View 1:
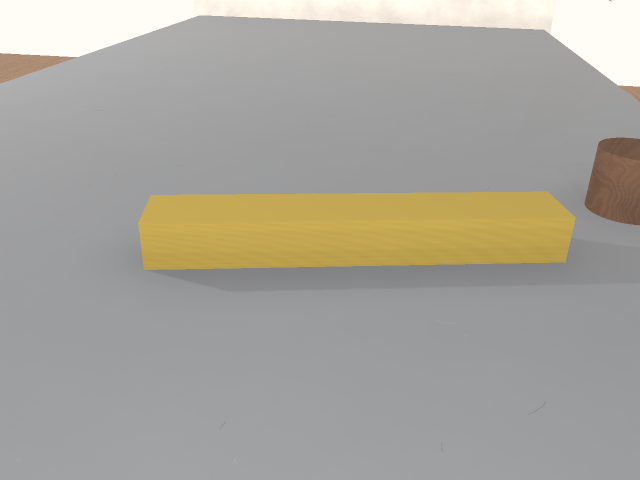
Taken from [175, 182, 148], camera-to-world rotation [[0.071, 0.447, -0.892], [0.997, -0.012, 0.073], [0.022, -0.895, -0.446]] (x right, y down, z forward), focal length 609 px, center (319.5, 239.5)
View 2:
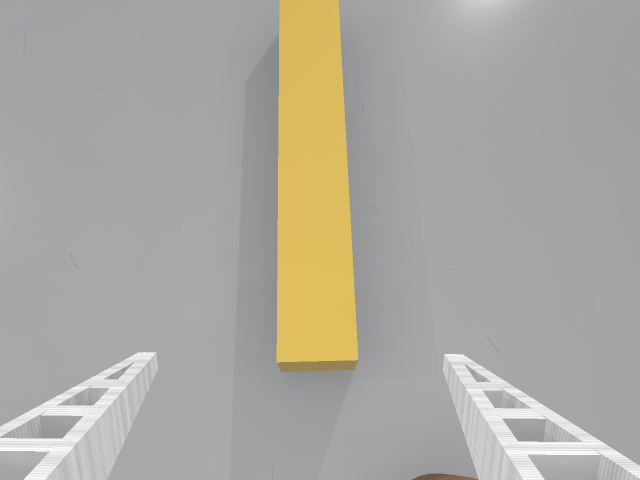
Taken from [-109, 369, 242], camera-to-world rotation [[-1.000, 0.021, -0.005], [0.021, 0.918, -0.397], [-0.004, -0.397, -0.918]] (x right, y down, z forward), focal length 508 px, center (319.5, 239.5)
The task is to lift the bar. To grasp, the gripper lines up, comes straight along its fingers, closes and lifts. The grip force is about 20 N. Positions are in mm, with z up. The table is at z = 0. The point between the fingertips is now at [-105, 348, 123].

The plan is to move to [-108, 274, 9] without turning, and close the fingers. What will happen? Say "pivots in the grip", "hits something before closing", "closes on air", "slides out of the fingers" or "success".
success

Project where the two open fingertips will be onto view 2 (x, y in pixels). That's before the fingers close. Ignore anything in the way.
[247, 250] and [380, 250]

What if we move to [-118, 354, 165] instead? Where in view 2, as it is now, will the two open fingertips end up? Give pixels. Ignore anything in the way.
[158, 352] and [601, 354]

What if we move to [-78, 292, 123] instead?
[81, 157] and [322, 158]

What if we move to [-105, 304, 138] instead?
[158, 162] and [435, 163]
